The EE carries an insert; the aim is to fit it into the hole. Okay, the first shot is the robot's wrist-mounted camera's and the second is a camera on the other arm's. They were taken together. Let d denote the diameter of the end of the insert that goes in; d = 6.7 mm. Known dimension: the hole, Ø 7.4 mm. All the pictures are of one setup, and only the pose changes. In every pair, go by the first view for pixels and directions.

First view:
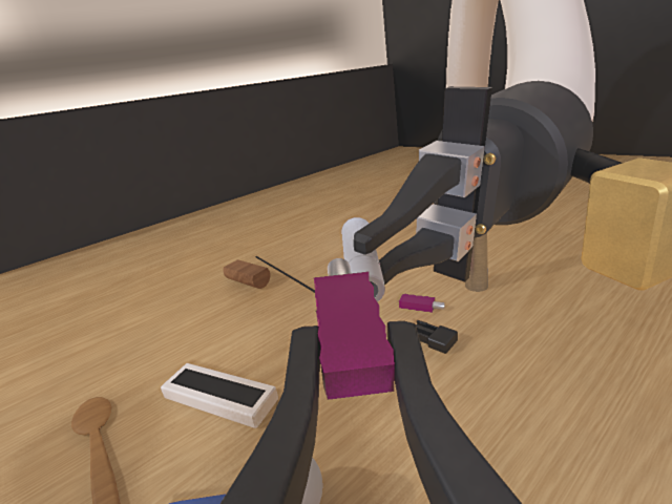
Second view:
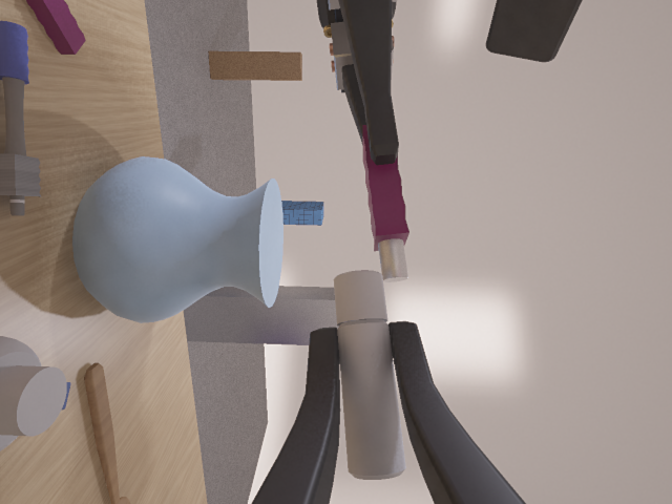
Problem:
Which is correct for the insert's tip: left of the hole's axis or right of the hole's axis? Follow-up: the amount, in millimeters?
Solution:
7 mm left
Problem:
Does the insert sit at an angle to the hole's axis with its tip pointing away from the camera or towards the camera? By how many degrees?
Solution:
1° towards
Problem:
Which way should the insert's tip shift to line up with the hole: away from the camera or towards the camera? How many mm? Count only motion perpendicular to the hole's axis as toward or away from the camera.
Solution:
10 mm away
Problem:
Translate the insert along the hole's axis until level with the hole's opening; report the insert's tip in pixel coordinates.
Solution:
(338, 266)

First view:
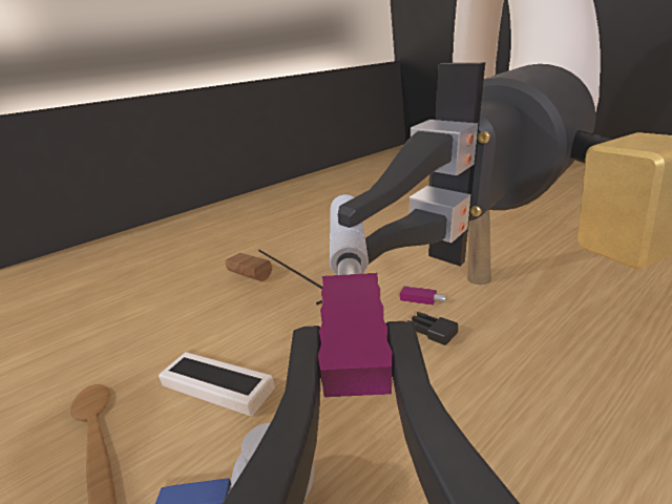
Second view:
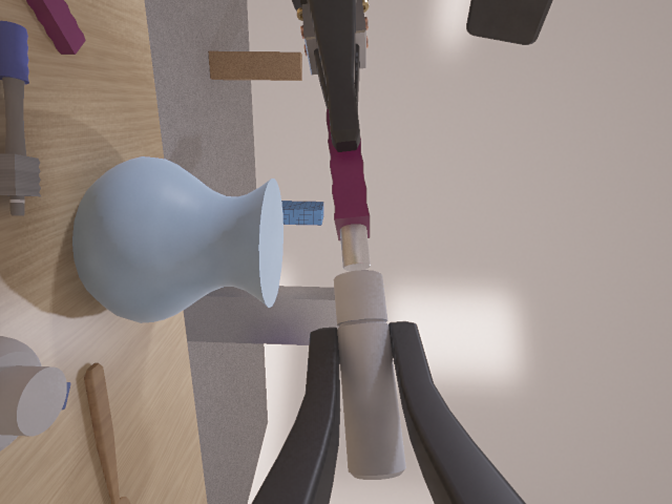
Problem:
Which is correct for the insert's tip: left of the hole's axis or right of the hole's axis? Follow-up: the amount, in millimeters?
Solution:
0 mm
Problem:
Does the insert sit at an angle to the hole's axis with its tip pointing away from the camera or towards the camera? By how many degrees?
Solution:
0°
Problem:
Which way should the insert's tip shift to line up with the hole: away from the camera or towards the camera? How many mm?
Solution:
0 mm
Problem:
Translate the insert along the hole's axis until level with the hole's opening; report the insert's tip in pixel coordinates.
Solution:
(348, 263)

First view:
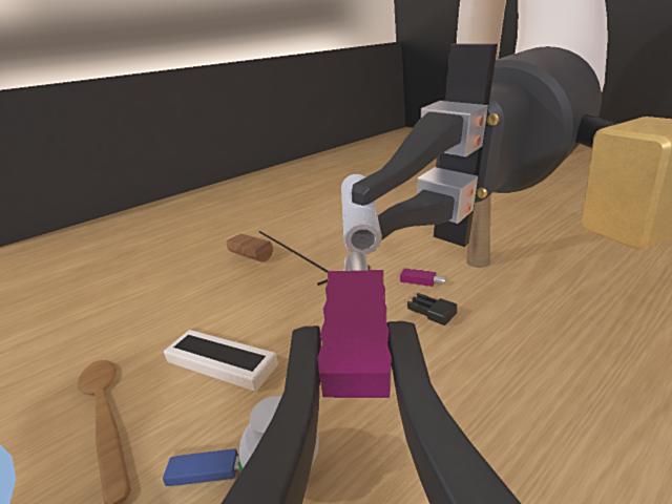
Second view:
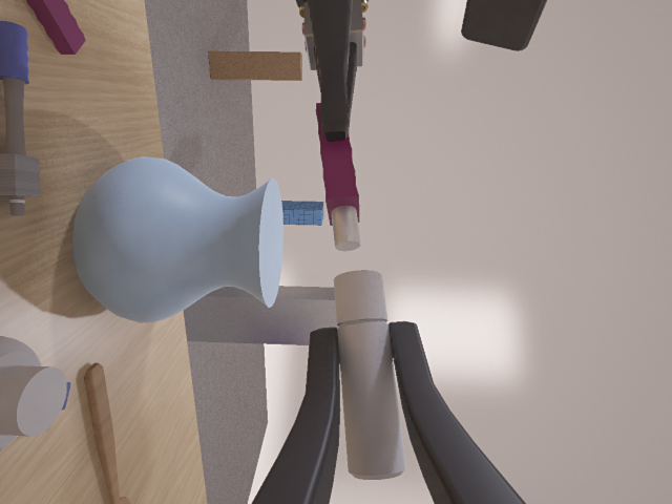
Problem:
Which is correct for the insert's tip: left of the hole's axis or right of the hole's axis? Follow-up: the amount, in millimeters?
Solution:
3 mm left
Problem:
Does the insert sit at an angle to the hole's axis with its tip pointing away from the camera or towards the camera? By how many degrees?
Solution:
2° towards
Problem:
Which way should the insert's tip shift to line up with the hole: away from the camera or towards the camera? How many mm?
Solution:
2 mm towards
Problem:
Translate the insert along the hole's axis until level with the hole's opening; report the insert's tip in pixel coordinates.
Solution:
(354, 245)

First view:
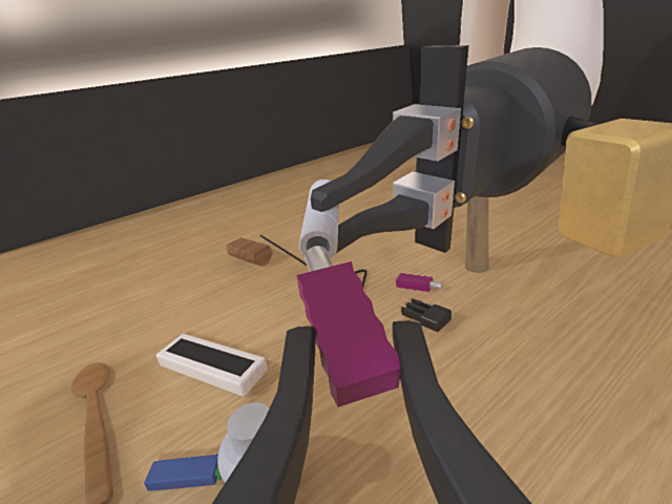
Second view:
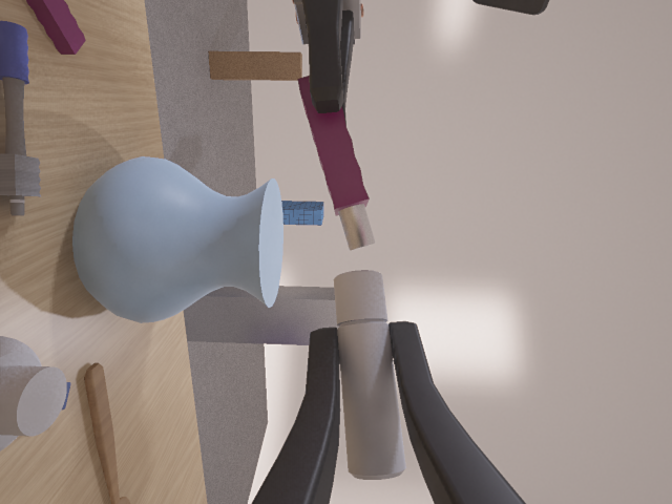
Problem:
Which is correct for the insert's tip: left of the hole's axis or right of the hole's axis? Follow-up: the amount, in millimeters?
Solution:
0 mm
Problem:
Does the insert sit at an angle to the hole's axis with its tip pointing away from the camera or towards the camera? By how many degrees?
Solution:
7° towards
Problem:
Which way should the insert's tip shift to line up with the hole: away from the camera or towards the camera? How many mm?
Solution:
2 mm away
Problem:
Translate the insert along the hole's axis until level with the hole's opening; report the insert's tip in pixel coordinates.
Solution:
(317, 241)
